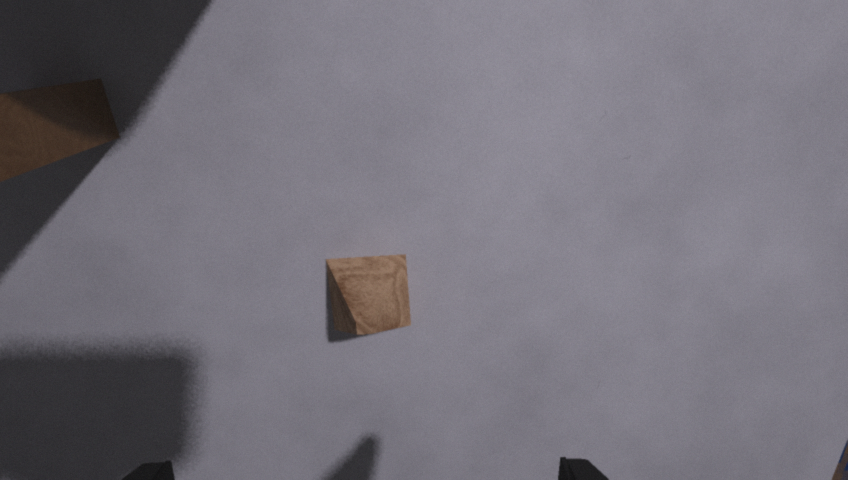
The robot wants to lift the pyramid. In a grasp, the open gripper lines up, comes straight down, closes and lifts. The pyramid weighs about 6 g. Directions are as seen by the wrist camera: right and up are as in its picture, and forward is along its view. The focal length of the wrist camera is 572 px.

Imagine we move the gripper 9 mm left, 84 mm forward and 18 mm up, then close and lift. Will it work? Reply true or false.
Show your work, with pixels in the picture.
Open fingertips: [250, 330] and [481, 328]
Their height above the table: 16 mm
Way in: clear.
The fingers overlap it by 9 mm from their tips.
Width at the pads: 14 mm
Once gripped, the pads press on it about 25° from head-on.
Weight: about 6 g
Center of mass: [367, 302], 6 mm horizontally from the middle of where it's gripped
The pads can hold that.
Answer: true

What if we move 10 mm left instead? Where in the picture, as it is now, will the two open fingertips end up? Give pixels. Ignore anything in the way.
[128, 472] and [513, 468]

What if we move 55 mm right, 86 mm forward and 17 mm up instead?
[425, 331] and [652, 330]

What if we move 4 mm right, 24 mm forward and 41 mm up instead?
[230, 277] and [552, 276]
